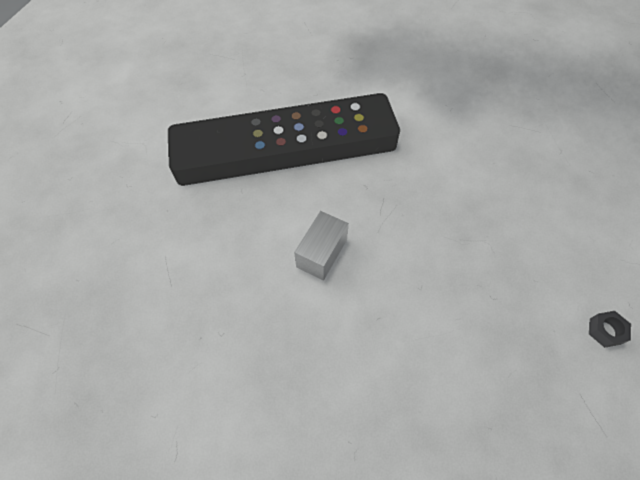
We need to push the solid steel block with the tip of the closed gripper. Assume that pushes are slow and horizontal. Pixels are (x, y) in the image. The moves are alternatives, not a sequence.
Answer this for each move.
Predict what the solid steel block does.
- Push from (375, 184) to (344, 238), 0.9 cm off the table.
It slides, and turns clockwise by about 15° (seen from above).
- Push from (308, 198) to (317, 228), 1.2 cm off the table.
It slides, and turns clockwise by about 15° (seen from above).
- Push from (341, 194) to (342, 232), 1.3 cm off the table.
It slides, and turns clockwise by about 20° (seen from above).
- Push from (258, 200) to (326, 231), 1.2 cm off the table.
It slides, and turns clockwise by about 25° (seen from above).
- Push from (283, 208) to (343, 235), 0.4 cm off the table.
It slides, and turns clockwise by about 45° (seen from above).
